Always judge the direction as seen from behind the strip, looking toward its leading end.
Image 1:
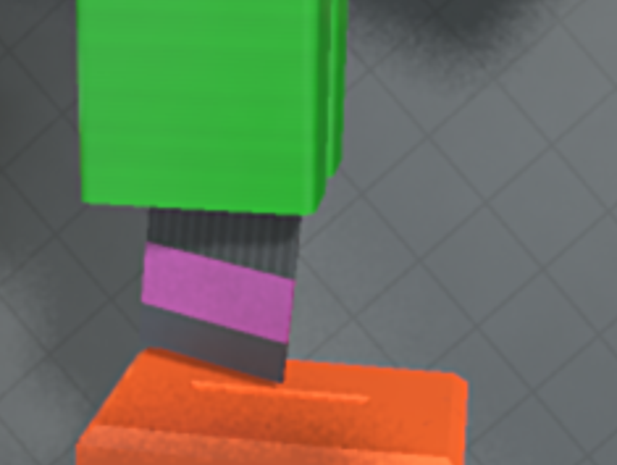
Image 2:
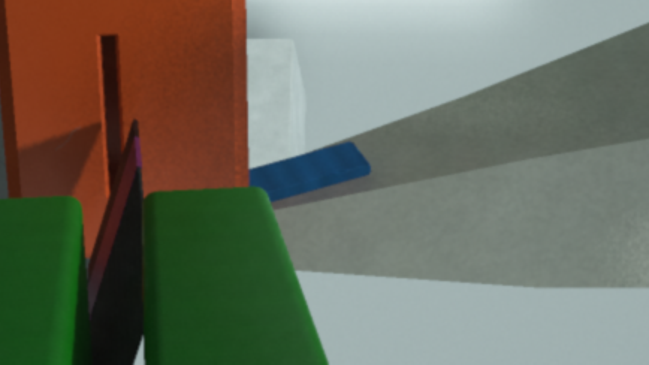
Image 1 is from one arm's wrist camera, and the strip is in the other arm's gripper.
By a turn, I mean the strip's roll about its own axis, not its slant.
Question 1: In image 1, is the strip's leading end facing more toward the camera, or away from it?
Away
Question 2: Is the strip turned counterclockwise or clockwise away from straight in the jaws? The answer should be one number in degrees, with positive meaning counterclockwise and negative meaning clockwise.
-19
